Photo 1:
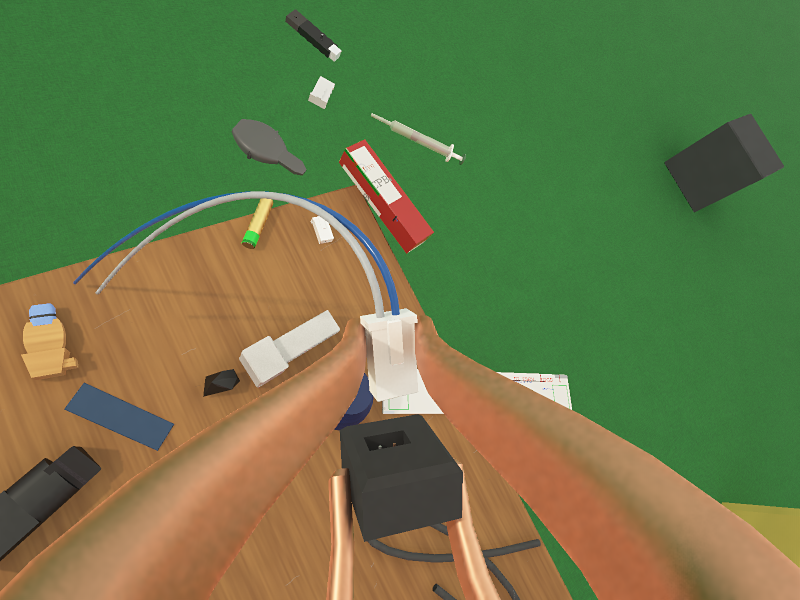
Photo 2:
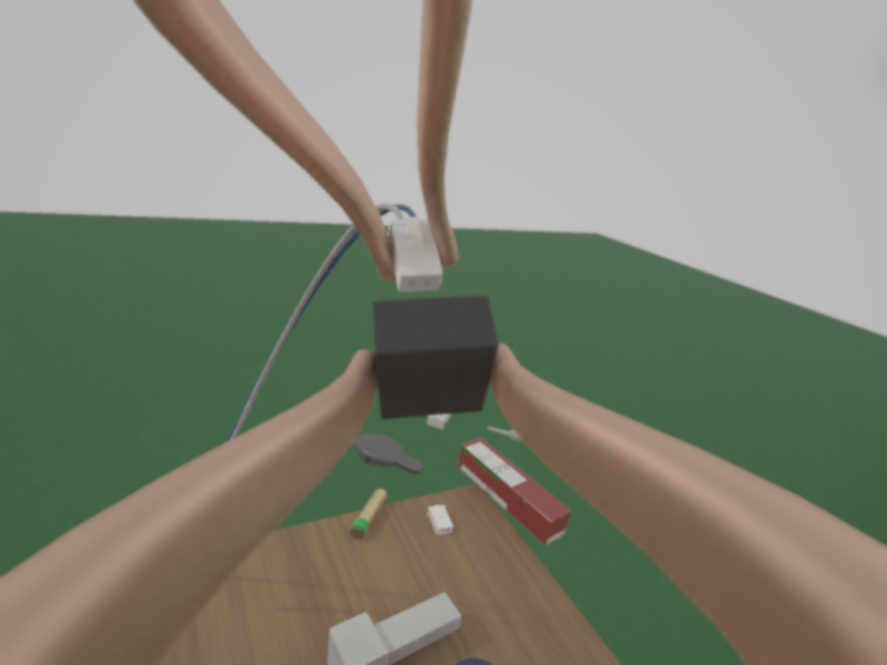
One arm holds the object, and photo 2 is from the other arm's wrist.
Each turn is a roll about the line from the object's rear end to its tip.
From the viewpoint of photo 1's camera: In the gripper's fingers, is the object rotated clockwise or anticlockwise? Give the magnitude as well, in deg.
anticlockwise, 19 deg
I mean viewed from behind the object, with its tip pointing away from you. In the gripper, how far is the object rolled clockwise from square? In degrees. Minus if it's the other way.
-19
